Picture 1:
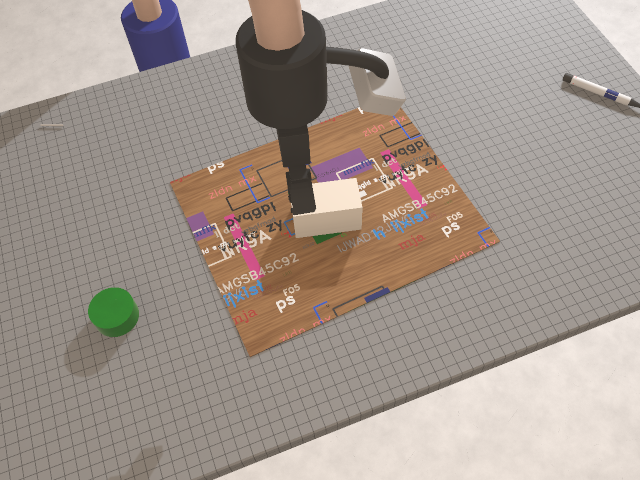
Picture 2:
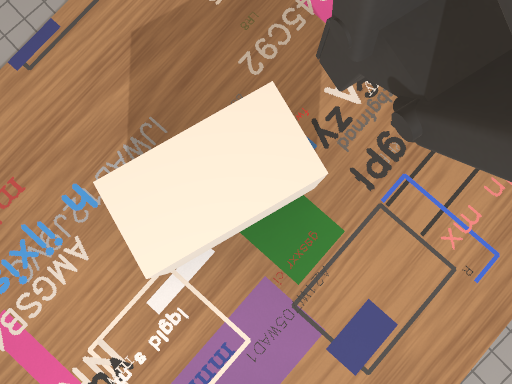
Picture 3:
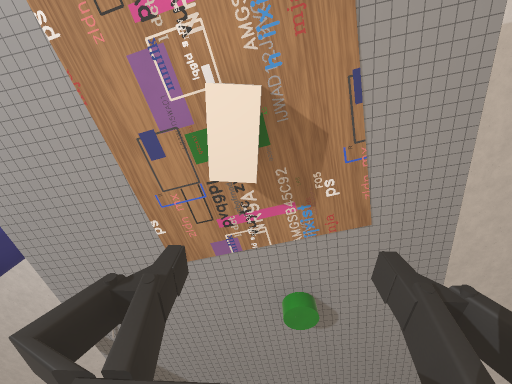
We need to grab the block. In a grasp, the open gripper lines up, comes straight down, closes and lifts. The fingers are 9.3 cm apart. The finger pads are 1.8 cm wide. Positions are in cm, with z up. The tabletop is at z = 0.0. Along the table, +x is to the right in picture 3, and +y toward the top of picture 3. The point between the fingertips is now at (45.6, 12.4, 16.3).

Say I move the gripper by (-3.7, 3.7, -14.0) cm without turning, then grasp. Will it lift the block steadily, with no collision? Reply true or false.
true

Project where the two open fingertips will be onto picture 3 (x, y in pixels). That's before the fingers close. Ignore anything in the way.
(188, 130) and (282, 132)

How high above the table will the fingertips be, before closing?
2.3 cm

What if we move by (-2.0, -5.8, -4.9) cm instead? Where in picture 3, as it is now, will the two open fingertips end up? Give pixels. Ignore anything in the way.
(190, 272) and (305, 276)
